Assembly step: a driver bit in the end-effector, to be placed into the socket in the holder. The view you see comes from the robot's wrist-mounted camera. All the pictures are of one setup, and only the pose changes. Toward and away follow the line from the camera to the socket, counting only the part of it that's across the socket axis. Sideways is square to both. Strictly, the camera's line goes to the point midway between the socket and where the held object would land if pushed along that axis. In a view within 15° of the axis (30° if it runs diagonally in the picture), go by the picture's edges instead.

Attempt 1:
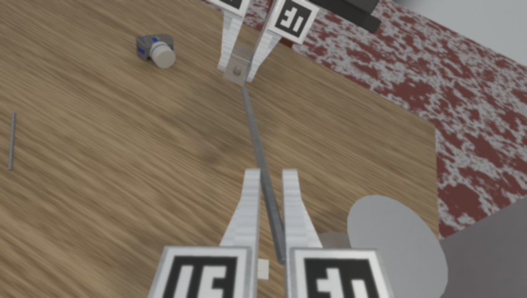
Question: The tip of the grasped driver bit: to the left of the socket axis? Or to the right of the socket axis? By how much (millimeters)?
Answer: Right, 4 mm
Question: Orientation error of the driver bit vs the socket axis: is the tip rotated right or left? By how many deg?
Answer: Left, 12°
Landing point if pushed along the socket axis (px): (245, 79)
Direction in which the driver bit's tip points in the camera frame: [-0.17, -0.66, 0.73]
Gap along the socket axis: 10 mm

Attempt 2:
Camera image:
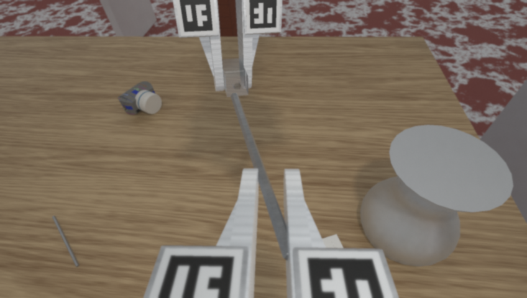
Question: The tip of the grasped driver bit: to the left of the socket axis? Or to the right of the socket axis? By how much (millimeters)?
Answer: Left, 3 mm
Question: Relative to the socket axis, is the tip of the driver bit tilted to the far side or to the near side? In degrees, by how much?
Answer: 0°
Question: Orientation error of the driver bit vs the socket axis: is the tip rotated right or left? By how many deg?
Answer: 0°
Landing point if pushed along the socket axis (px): (230, 86)
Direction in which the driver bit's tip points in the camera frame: [-0.24, -0.61, 0.76]
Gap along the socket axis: 10 mm

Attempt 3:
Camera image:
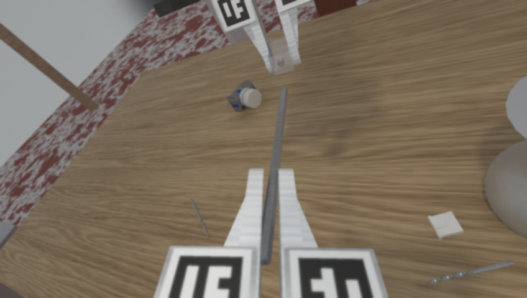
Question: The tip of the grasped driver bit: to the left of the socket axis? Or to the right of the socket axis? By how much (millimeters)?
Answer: Right, 1 mm
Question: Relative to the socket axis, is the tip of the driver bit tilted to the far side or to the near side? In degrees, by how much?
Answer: Near side, 2°
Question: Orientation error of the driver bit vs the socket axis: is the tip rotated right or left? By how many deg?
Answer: Right, 5°
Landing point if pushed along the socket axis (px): (282, 68)
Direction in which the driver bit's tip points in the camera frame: [0.12, -0.65, 0.75]
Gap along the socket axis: 23 mm

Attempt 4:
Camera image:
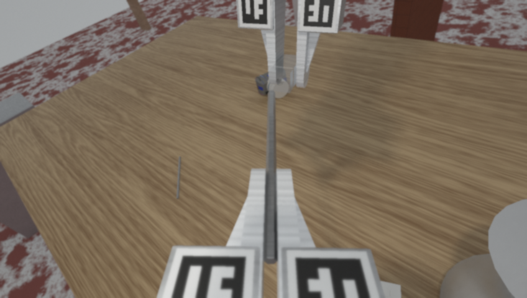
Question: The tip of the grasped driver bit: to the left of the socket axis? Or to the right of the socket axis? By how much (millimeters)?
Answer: 0 mm
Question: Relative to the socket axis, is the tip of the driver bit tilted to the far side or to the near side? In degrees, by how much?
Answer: Far side, 10°
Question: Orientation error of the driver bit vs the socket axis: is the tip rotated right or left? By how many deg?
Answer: Left, 16°
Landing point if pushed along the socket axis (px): (279, 82)
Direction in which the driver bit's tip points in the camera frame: [0.03, -0.63, 0.77]
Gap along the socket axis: 11 mm

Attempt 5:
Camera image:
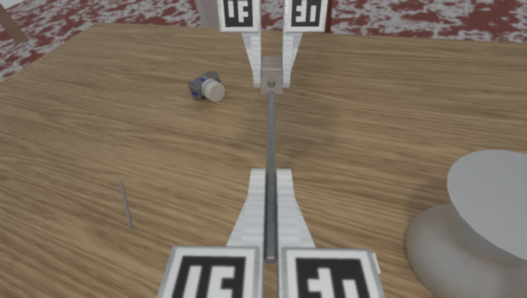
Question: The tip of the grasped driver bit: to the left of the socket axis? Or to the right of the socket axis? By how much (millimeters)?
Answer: 0 mm
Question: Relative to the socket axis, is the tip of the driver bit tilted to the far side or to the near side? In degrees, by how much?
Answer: 0°
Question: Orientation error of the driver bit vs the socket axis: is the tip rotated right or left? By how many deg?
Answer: 0°
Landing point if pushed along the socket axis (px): (271, 84)
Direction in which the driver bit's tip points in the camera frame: [0.03, -0.63, 0.77]
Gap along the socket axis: 8 mm

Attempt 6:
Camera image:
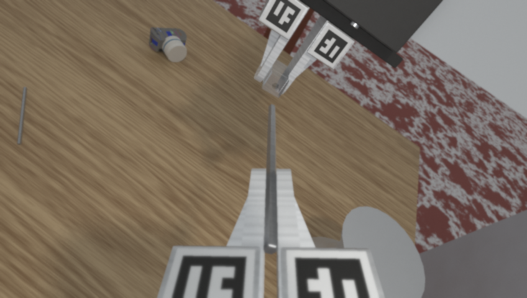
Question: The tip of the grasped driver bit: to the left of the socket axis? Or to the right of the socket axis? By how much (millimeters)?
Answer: Left, 1 mm
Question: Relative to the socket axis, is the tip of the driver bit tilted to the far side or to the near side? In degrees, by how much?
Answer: Far side, 7°
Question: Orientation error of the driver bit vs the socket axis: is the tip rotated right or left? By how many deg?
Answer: Left, 1°
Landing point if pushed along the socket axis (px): (273, 85)
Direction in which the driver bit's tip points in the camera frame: [0.03, -0.52, 0.85]
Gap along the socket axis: 22 mm

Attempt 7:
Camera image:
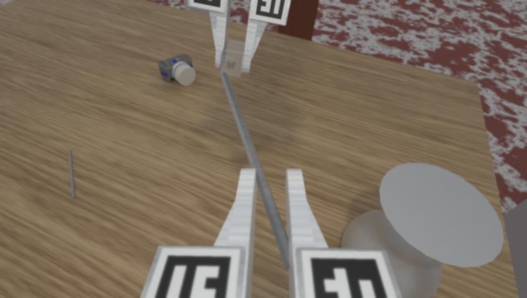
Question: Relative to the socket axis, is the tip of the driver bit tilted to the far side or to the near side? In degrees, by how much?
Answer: Near side, 4°
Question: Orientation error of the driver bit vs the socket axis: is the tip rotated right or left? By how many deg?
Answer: Left, 21°
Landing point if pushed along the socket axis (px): (231, 54)
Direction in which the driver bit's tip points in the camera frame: [-0.29, -0.74, 0.60]
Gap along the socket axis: 23 mm

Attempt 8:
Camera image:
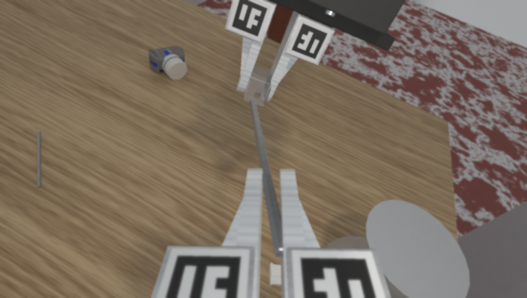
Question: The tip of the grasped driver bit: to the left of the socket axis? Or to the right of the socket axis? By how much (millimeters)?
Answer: Left, 2 mm
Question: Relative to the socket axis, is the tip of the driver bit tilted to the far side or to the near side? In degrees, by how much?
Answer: Far side, 6°
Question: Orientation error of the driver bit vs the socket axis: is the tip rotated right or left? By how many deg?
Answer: Left, 7°
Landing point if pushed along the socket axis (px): (253, 92)
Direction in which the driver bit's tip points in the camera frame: [-0.11, -0.56, 0.82]
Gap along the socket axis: 9 mm
